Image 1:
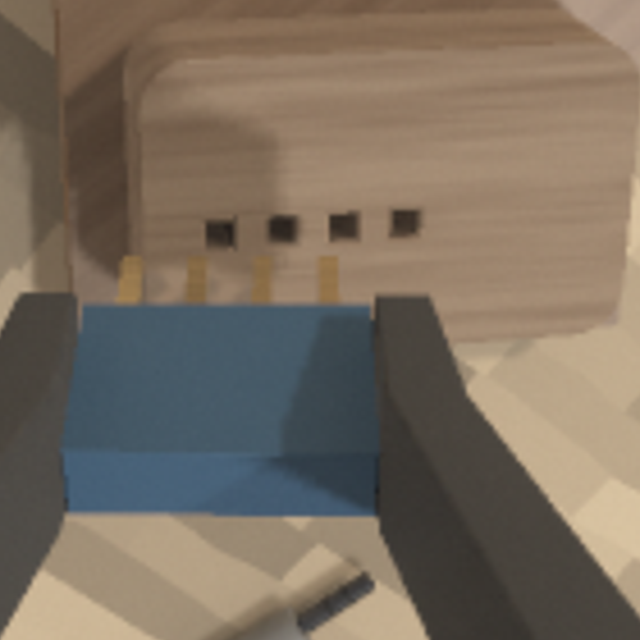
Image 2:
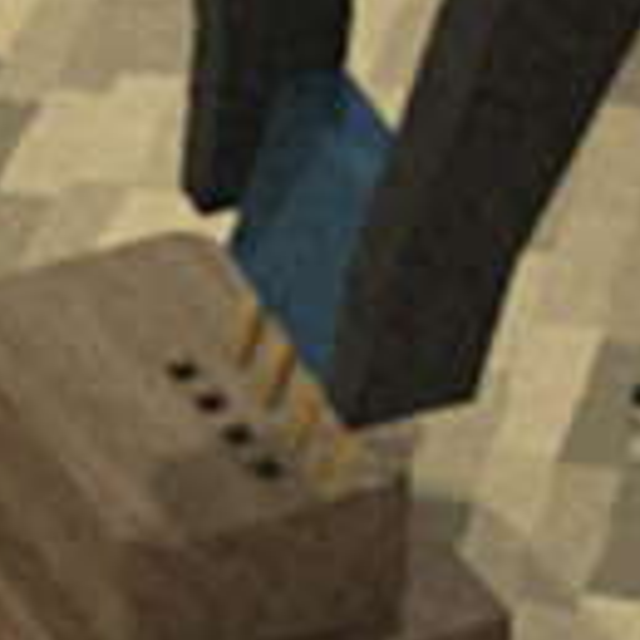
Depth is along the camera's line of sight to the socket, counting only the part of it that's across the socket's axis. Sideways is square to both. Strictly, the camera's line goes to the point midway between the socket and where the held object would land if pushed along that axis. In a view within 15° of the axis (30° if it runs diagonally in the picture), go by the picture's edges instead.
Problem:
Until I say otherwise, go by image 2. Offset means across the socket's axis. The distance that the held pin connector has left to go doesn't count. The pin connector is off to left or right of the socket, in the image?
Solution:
Right
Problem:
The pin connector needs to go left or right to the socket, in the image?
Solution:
Left
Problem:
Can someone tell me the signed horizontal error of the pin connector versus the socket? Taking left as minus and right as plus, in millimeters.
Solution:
+6.7 mm
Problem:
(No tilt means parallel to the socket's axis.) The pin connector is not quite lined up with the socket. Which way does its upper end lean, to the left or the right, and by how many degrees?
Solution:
To the right, 17°
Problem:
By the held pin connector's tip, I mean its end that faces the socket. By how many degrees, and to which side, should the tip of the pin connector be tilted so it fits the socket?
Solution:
17° to the right
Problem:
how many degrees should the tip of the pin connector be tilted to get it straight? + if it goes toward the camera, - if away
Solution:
+3°
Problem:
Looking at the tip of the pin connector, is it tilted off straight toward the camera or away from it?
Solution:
Away
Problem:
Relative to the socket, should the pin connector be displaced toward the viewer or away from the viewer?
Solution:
Away from the viewer
